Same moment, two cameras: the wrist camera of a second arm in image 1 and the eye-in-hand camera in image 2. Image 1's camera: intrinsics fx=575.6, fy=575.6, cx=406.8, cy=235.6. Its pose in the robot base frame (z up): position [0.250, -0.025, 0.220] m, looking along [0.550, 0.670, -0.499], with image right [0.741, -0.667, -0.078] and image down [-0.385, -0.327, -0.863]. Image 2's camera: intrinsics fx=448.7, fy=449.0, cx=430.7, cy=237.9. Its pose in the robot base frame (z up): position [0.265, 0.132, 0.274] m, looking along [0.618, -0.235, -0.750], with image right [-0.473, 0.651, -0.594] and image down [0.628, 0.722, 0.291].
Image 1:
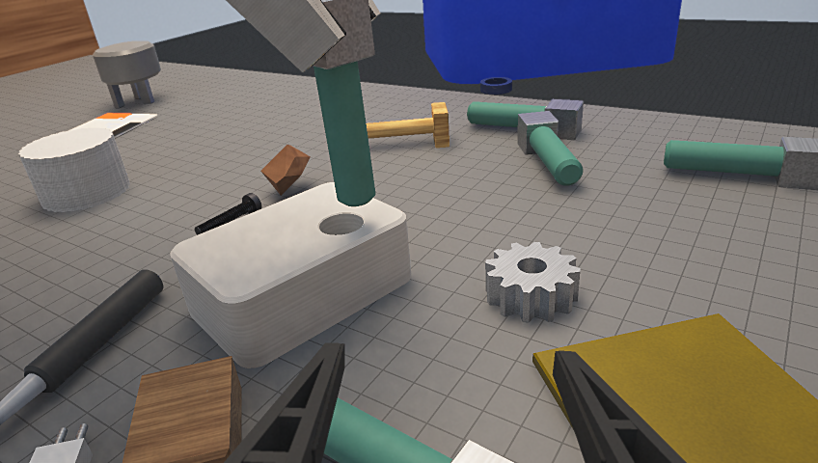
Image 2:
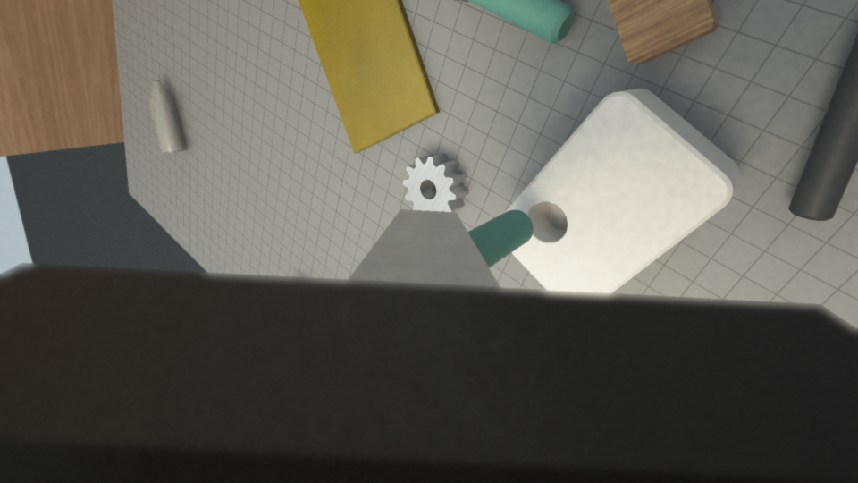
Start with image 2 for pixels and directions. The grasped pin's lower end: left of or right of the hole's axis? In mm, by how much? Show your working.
Leading end at [518, 225], hole at [546, 222]
Gap along the axis ≈ 8.6 mm
Pushed straight in, it lands at [529, 219]
Its miss has a component of 17.6 px left
Scale that way ≈ 2.7 px/mm
Offset = 17.6 / 2.7 = 6.5 mm
Final answer: 6.5 mm left
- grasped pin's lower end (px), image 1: [357, 200]
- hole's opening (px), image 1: [341, 223]
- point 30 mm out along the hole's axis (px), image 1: [327, 136]
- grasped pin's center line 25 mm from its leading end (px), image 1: [345, 125]
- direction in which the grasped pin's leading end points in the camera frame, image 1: [0.10, 0.86, 0.51]
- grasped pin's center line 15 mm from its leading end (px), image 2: [498, 238]
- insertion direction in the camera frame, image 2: [0.59, -0.29, 0.75]
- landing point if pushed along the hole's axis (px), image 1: [360, 223]
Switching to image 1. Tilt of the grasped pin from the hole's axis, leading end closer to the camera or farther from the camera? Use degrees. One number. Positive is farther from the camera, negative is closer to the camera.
+1
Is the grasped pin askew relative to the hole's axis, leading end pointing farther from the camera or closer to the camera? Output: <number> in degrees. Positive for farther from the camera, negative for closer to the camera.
+1
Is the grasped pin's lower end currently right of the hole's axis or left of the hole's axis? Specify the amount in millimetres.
6.1 mm right
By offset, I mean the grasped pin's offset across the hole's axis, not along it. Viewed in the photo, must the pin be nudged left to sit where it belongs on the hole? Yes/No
Yes
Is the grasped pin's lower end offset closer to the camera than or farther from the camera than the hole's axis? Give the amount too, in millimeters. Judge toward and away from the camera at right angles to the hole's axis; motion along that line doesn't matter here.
2.2 mm closer
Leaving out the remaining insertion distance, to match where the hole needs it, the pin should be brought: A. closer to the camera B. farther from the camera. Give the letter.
B
